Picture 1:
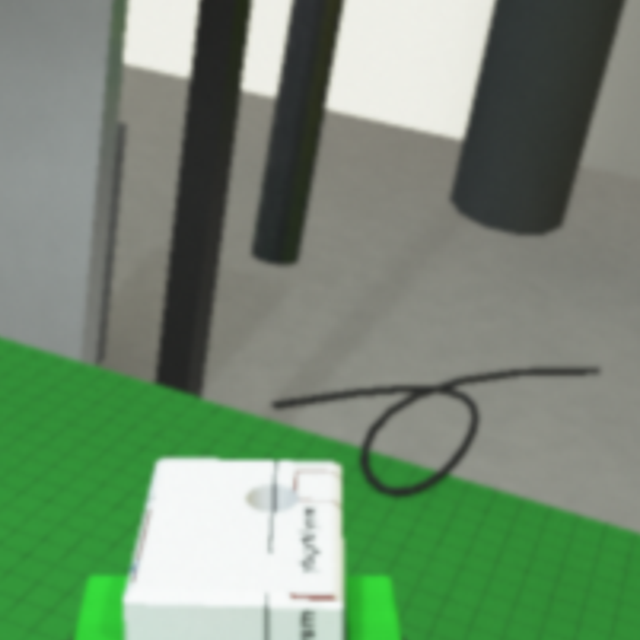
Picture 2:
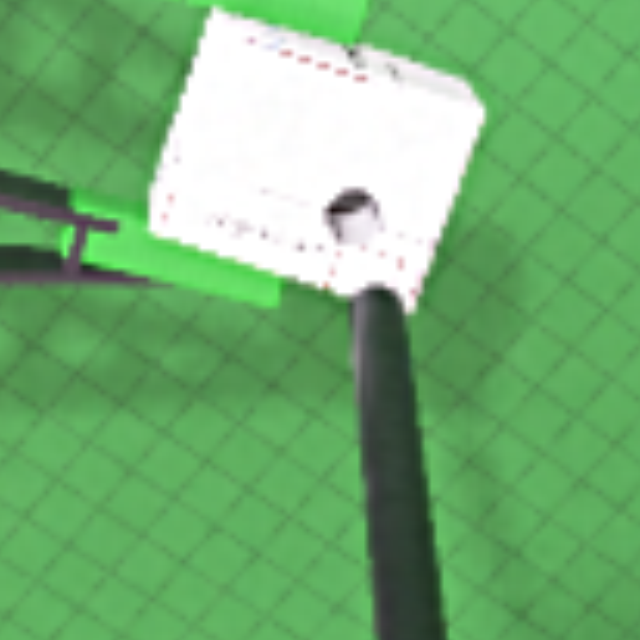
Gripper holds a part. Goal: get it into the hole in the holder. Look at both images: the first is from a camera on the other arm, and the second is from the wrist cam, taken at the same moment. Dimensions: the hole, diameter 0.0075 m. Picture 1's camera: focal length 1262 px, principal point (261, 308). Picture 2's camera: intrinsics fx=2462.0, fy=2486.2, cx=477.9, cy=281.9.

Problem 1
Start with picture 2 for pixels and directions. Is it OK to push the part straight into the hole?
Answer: Not yet. Swing the part's back end 4.9° right and 7.5° closer to the camera, pivoting on its leading end. Shift the part 1 mm right. Then push it straight in.
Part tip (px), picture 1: (274, 255)
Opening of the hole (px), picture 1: (272, 498)
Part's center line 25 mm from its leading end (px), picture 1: (308, 55)
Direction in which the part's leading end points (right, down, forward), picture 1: [-0.15, 0.91, 0.39]
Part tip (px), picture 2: (376, 307)
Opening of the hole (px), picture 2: (354, 218)
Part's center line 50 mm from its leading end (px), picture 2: (403, 558)
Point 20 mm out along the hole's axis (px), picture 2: (369, 265)
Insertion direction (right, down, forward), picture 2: [-0.13, -0.28, 0.95]
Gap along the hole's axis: 35 mm
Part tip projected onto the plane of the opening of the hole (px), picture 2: (349, 220)
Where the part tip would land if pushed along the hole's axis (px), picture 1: (274, 500)
